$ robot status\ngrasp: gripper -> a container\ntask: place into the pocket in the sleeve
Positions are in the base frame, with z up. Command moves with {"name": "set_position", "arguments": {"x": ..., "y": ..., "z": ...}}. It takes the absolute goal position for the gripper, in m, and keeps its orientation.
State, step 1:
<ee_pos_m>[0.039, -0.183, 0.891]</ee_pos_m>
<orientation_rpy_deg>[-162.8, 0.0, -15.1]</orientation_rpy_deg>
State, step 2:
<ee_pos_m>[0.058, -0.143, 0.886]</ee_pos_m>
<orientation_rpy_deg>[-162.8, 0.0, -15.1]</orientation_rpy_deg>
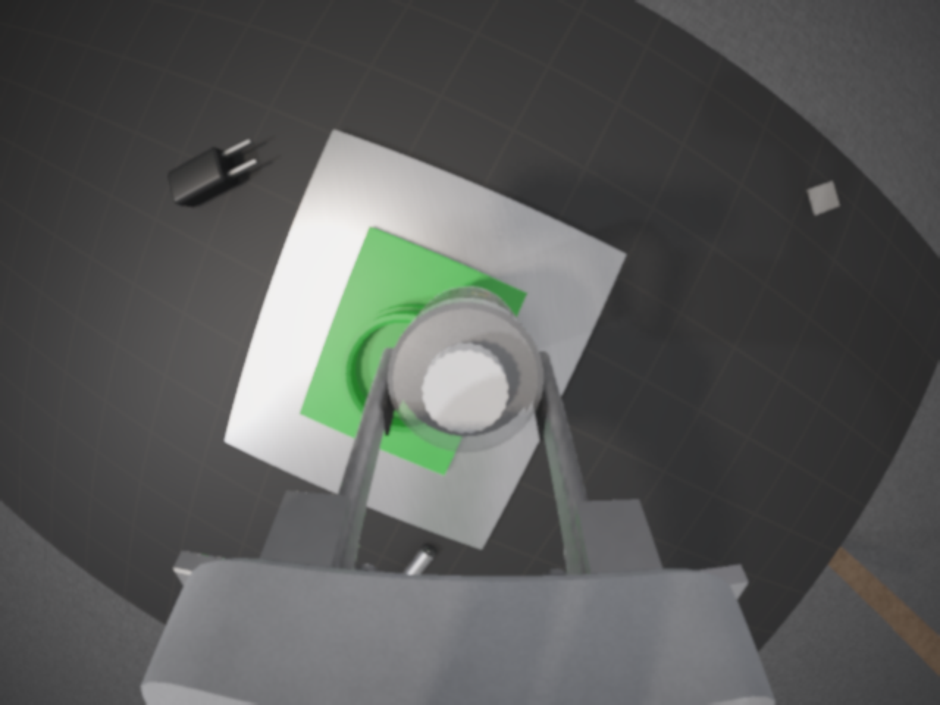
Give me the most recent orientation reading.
[-162.8, 0.0, -15.1]
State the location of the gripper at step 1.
[0.039, -0.183, 0.891]
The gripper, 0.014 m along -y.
{"name": "set_position", "arguments": {"x": 0.058, "y": -0.157, "z": 0.886}}
